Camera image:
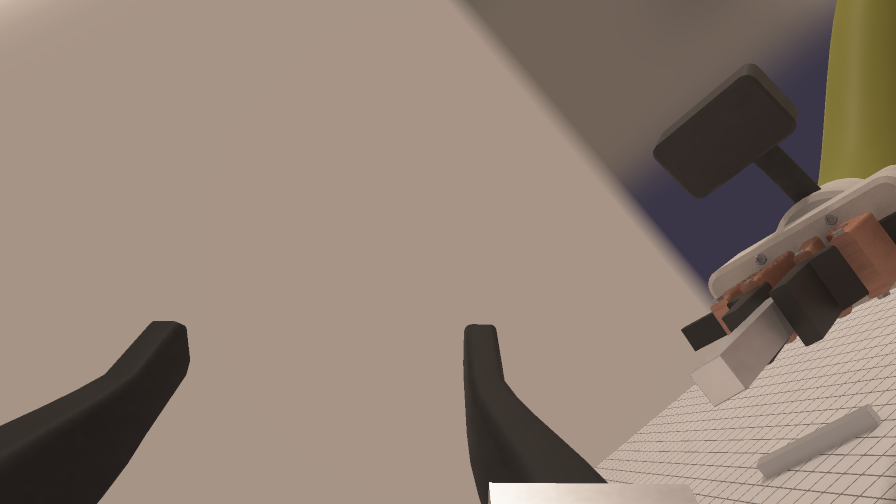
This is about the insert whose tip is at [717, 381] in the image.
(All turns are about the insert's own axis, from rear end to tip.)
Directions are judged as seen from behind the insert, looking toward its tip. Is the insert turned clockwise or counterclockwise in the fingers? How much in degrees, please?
clockwise, 5°

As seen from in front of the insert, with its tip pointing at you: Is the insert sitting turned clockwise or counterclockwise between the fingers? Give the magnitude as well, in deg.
counterclockwise, 5°

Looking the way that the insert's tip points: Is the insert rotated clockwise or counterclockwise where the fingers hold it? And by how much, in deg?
clockwise, 5°
